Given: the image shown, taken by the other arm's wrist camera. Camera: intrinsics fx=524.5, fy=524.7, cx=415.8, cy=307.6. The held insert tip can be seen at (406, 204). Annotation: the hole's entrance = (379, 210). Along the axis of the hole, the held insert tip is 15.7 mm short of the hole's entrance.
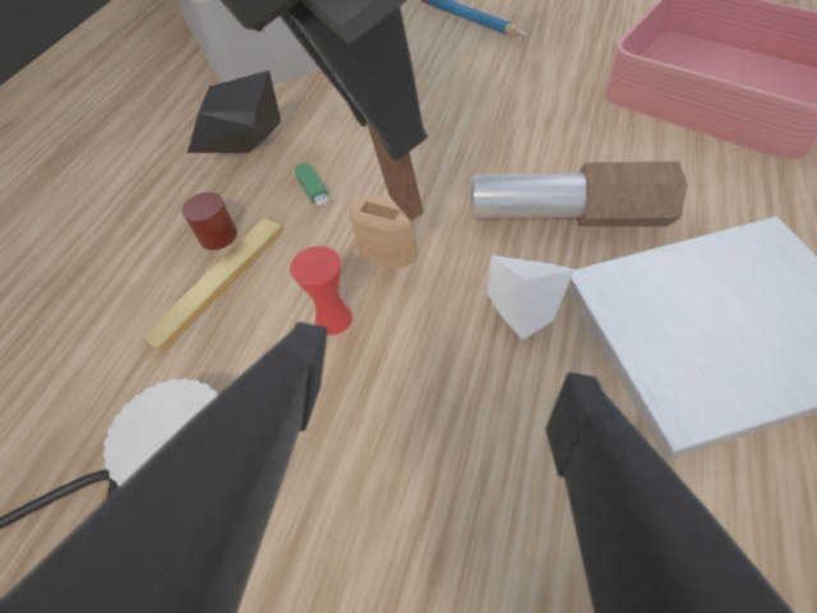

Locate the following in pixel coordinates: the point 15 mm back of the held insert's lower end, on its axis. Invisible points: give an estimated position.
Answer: (400, 182)

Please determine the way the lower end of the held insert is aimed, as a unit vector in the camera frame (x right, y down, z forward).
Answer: [0.17, 0.50, 0.85]

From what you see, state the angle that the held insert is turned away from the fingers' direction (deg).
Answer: 10

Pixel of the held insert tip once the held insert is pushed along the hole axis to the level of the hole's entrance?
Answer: (408, 228)

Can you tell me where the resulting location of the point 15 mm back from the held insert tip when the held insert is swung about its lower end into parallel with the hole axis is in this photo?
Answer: (403, 180)

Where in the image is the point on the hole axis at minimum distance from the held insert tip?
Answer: (376, 187)

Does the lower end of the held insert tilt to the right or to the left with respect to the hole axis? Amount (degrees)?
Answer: 6° right

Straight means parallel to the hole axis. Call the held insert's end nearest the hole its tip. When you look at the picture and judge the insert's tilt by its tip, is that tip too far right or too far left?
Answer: The tip is too far right.

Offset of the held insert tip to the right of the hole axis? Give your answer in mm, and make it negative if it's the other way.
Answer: 13

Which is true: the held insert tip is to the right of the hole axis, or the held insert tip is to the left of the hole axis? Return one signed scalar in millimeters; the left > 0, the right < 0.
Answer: -13

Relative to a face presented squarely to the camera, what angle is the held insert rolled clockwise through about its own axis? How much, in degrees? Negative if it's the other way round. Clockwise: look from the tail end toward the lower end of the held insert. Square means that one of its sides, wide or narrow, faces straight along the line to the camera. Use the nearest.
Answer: -20

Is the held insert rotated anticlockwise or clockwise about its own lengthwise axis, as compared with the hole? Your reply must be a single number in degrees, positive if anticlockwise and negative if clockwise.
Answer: -35

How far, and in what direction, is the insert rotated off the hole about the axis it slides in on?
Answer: 35 degrees clockwise

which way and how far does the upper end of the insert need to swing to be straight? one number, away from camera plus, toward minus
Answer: +4°

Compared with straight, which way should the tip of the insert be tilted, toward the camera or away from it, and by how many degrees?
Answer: Toward the camera, 4°

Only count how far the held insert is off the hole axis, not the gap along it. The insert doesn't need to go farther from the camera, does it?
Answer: Yes, it does.

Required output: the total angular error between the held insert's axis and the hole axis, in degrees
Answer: 8
